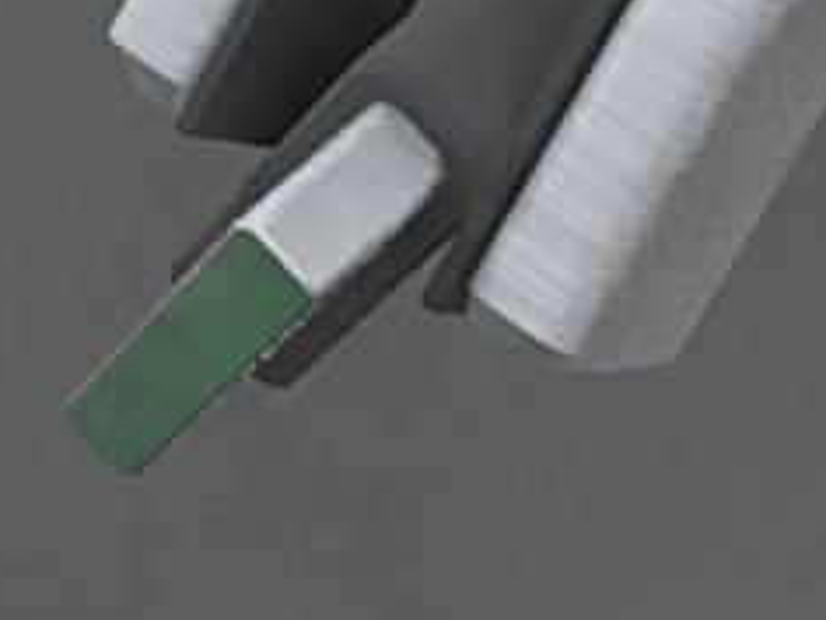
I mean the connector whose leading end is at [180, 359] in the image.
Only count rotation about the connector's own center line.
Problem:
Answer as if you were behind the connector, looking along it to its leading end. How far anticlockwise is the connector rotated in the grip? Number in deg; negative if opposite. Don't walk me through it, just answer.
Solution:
+26.6
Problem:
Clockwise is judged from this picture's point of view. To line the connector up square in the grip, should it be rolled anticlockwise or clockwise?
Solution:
anticlockwise
